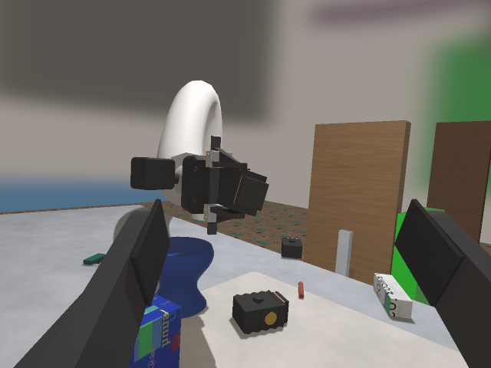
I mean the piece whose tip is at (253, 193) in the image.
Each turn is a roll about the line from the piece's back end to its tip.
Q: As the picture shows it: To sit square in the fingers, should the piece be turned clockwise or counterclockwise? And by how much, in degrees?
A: counterclockwise, 15°
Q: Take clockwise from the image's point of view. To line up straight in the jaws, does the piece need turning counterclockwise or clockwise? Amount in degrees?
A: counterclockwise, 15°
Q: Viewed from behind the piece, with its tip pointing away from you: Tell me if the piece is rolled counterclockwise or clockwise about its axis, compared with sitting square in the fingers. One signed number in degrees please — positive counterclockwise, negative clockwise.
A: 15
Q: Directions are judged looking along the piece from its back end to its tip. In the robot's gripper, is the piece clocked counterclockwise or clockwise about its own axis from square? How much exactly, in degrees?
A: counterclockwise, 15°
